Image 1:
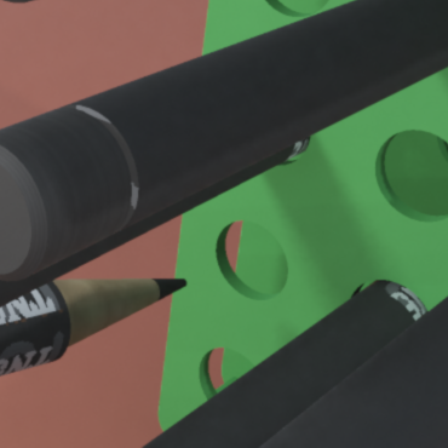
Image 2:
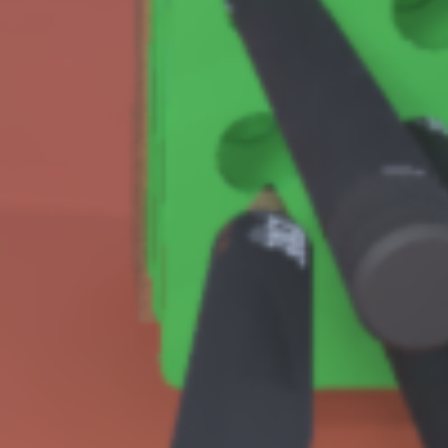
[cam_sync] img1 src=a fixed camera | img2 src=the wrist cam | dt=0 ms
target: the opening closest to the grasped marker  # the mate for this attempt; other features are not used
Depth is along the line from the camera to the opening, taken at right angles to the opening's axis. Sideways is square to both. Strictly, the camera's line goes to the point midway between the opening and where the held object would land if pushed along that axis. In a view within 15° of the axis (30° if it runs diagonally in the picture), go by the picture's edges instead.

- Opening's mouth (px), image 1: (251, 260)
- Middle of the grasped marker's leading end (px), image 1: (184, 282)
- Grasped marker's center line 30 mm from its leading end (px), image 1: (42, 317)
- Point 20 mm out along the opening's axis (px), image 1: (184, 300)
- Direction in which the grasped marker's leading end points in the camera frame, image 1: [0.81, -0.08, 0.59]
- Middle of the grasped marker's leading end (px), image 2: (270, 187)
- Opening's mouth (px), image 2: (261, 154)
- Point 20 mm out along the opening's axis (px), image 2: (279, 204)
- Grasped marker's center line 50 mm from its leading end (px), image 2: (256, 317)
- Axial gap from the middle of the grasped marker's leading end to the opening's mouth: 1.9 cm
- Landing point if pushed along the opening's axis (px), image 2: (253, 142)
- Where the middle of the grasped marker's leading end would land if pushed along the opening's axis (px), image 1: (245, 246)

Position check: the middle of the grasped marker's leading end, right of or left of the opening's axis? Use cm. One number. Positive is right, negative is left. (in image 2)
0.0

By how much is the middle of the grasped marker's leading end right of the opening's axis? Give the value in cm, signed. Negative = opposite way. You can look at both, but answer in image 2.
0.0

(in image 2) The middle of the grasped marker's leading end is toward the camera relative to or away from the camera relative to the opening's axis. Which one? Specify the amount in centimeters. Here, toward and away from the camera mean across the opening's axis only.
Toward, 0.3 cm

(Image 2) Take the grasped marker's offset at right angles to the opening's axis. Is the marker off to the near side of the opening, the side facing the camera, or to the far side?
near

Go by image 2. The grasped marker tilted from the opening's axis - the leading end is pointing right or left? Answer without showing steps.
Right

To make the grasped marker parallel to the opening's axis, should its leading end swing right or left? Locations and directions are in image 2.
Left

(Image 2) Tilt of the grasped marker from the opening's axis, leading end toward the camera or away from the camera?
Away

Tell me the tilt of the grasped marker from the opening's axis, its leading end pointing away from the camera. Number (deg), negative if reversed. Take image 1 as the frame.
-3
